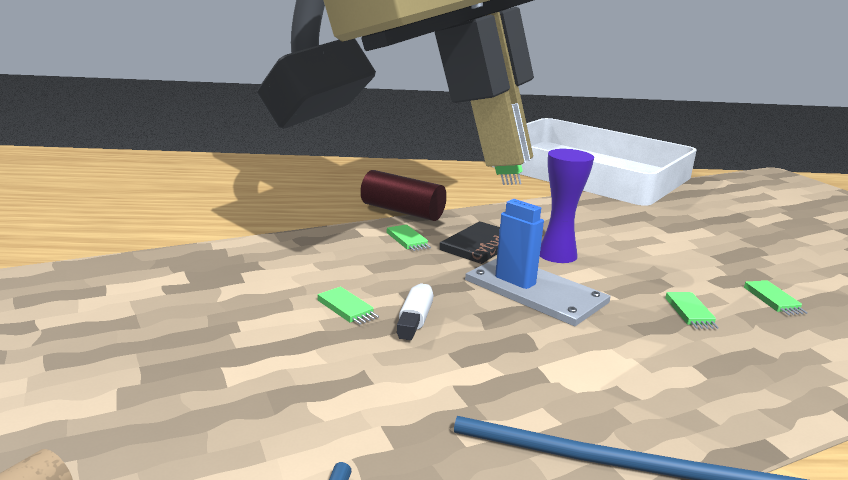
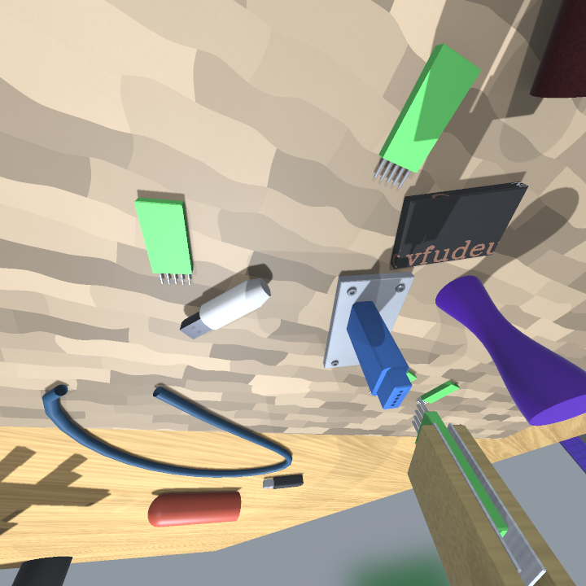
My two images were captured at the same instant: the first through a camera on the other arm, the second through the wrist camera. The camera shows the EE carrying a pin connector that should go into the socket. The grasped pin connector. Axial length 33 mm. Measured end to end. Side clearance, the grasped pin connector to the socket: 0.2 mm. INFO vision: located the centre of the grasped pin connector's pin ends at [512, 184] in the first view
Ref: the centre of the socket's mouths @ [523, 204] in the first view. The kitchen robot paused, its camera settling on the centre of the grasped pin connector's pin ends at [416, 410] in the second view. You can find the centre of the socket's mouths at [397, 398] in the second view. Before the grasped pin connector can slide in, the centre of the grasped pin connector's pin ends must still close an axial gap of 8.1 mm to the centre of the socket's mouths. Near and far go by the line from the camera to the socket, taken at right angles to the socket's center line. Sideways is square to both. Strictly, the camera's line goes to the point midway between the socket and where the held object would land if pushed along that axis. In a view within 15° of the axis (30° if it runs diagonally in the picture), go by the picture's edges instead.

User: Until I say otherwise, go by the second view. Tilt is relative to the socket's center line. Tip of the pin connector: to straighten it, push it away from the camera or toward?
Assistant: Toward
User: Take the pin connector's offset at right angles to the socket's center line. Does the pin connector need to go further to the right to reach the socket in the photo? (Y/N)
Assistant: N
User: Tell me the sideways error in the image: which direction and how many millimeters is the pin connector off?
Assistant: Right, 4 mm
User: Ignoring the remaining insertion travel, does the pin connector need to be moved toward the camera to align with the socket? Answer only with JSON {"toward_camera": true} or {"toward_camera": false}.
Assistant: {"toward_camera": false}
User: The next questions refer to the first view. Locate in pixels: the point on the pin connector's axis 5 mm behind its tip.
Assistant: [509, 174]
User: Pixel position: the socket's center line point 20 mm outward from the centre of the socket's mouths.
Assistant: [528, 165]
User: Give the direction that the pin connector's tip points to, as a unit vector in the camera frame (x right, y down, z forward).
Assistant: [0.26, 0.92, 0.31]
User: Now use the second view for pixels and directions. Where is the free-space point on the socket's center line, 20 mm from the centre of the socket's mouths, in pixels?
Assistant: [426, 461]
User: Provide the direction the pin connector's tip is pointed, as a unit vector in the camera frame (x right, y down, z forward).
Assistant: [0.00, -0.42, 0.91]
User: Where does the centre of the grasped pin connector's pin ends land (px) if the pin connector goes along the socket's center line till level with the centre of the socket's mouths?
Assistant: [404, 387]
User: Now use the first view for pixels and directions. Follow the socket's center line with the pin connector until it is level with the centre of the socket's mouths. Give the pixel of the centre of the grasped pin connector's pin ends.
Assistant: [510, 199]
